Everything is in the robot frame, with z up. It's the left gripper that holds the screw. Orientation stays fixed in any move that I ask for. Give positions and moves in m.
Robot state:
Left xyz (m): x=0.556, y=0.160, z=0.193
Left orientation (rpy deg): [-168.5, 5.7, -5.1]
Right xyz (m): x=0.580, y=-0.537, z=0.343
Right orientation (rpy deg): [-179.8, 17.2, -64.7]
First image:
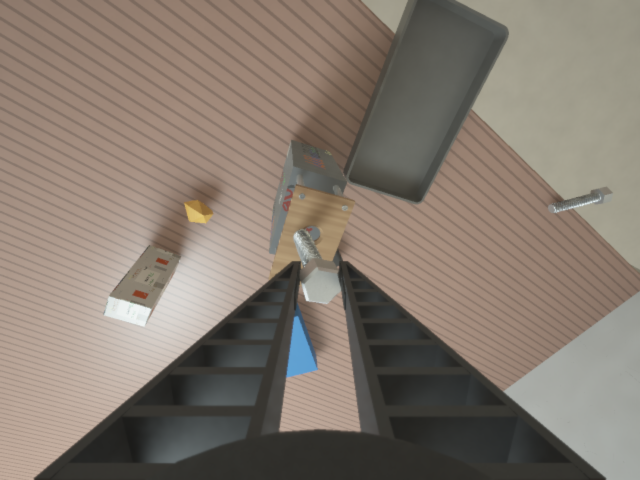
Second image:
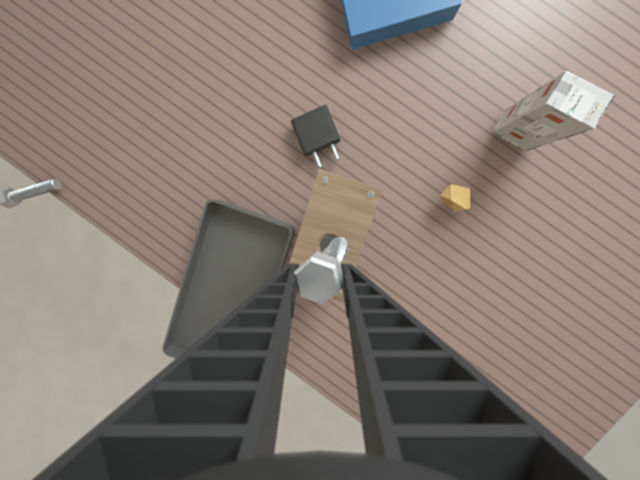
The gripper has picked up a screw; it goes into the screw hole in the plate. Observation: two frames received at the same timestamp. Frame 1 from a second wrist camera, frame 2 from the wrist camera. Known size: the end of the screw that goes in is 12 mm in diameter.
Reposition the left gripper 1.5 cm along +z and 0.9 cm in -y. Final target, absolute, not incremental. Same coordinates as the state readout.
x=0.556, y=0.151, z=0.208
